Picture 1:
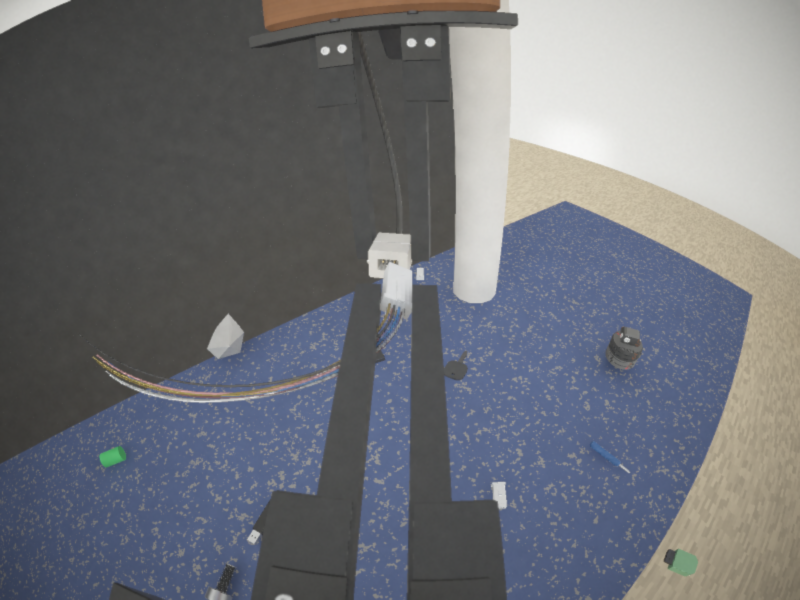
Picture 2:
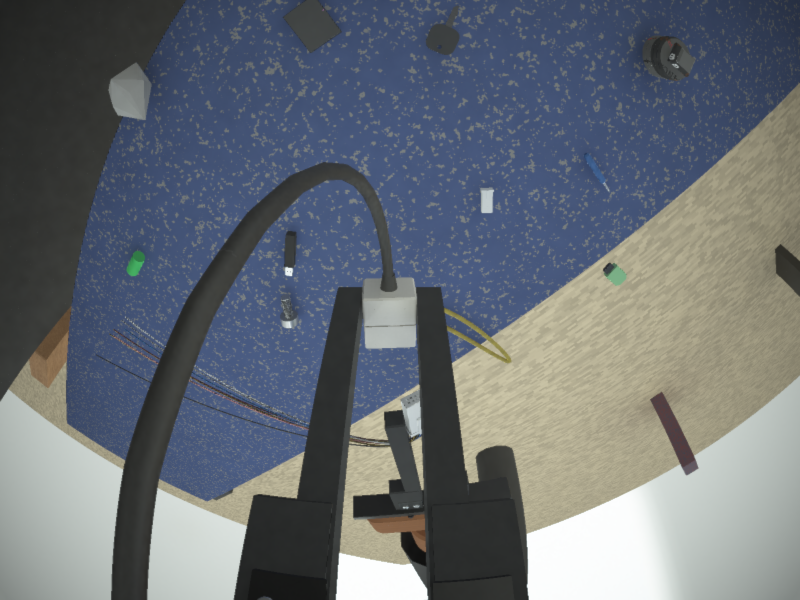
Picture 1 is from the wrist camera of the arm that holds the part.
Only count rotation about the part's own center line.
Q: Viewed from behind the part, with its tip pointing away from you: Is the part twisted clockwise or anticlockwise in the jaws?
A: clockwise
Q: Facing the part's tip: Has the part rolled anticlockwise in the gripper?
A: yes
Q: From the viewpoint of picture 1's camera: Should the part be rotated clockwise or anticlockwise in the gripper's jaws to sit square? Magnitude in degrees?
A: 24 degrees anticlockwise
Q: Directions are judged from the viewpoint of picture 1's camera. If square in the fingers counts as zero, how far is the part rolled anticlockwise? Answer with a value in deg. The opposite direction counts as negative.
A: -24
